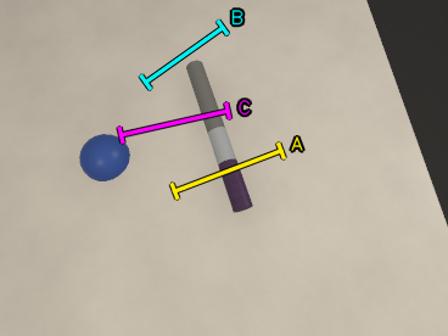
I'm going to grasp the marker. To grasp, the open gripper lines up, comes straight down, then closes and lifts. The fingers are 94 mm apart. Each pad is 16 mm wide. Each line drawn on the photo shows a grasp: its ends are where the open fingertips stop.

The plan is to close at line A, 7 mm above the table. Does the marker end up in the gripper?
Yes.
